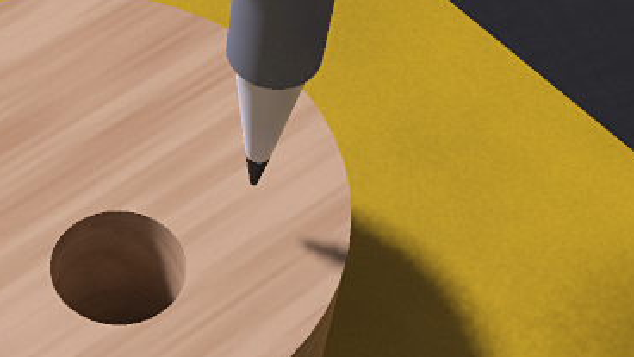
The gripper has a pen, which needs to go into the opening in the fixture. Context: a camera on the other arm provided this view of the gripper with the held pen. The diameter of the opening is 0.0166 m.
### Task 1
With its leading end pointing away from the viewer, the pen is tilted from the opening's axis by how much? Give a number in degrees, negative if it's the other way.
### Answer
1.8
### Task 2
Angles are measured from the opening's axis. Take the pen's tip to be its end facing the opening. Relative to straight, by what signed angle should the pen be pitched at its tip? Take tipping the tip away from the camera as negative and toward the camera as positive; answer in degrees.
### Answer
+1.8°
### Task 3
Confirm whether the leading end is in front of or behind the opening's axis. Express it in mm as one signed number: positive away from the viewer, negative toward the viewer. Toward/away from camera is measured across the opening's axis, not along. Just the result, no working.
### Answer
7.8
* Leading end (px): [253, 181]
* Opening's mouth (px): [118, 266]
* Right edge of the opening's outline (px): [186, 272]
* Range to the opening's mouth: 18.0 cm
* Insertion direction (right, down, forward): [-0.01, 0.55, 0.84]
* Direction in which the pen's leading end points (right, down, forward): [-0.02, 0.52, 0.85]
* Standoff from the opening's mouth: 8.8 mm
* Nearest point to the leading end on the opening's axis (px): [119, 224]
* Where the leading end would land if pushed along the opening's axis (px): [247, 224]
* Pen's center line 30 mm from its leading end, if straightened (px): [279, 3]
